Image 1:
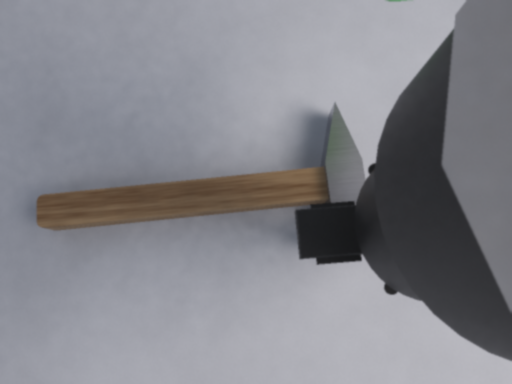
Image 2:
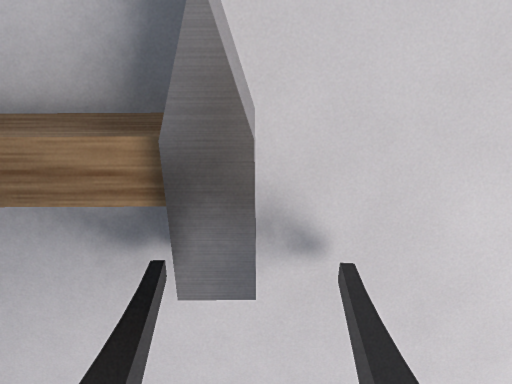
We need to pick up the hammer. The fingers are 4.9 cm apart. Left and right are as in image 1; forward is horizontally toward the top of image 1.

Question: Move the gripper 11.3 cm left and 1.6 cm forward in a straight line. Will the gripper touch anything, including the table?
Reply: Yes
